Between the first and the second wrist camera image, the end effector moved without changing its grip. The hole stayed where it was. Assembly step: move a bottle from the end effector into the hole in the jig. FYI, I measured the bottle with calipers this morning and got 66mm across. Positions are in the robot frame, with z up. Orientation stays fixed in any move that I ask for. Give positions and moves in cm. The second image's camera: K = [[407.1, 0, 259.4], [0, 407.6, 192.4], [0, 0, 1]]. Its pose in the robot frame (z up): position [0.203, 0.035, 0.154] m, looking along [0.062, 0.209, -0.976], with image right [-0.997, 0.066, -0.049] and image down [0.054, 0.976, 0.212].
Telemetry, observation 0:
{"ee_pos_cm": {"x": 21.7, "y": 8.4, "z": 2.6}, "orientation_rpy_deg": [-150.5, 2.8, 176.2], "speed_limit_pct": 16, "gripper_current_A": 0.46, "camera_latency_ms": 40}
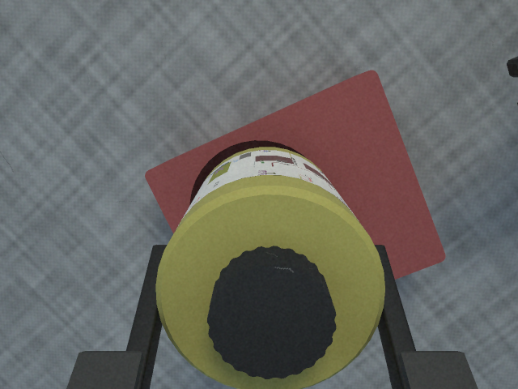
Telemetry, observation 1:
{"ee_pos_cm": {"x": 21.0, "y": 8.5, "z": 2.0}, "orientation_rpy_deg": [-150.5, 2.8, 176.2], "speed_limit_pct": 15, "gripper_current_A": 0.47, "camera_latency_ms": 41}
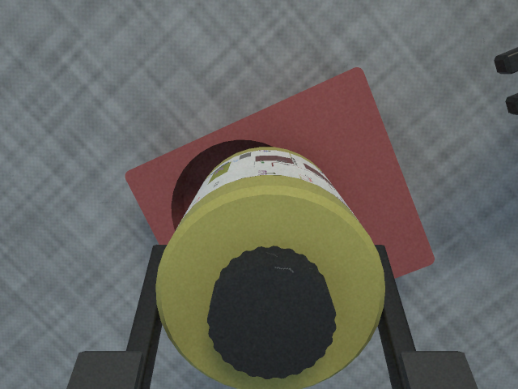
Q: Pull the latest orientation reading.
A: [-150.5, 2.8, 176.2]
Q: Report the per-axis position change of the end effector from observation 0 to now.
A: {"x": -0.7, "y": 0.1, "z": -0.6}
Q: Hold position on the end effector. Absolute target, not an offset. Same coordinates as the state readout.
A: {"x": 21.0, "y": 8.5, "z": 2.0}
